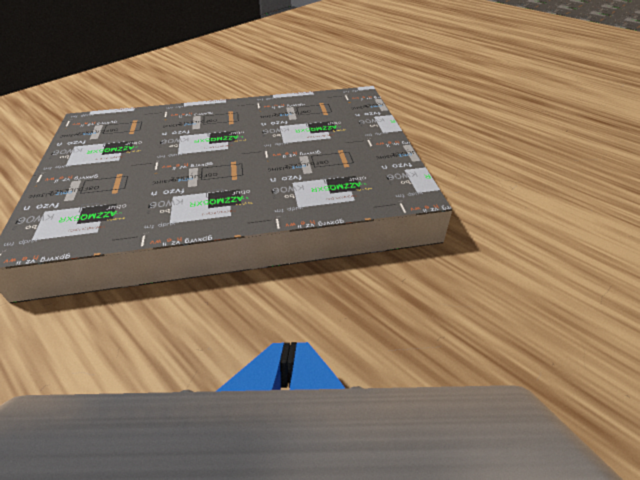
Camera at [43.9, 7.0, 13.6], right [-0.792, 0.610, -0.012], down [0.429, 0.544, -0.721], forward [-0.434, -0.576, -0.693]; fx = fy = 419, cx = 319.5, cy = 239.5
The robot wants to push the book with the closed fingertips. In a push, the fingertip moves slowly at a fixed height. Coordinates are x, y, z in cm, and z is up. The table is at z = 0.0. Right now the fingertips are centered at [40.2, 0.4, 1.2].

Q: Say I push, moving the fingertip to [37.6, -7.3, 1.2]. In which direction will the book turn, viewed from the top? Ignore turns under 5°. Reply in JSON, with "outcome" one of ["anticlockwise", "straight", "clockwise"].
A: {"outcome": "straight"}
